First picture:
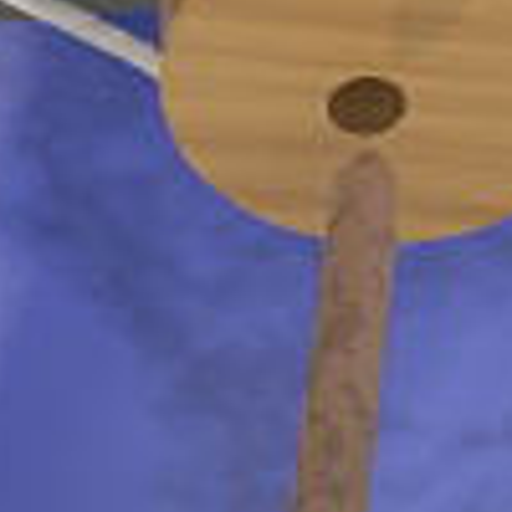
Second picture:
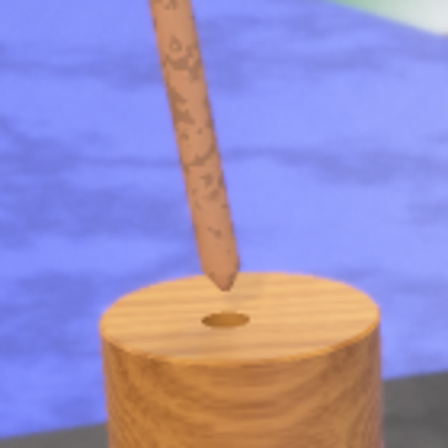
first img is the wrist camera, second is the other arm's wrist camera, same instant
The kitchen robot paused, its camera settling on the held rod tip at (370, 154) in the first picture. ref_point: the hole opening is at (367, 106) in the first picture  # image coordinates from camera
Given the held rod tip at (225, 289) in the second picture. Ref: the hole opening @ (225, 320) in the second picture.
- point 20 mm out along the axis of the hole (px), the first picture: (385, 326)
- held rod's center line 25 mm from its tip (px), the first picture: (335, 456)
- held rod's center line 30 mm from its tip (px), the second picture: (175, 28)
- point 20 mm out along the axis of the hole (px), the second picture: (216, 148)
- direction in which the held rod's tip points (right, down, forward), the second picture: [0.13, 0.86, 0.50]
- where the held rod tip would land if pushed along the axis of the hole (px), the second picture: (227, 322)
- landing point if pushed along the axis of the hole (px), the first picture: (366, 114)

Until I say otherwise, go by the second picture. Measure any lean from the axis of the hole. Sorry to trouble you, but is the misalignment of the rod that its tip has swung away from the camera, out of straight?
Yes

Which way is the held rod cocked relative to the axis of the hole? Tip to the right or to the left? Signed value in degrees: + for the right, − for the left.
7

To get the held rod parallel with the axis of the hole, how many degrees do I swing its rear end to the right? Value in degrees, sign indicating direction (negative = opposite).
7
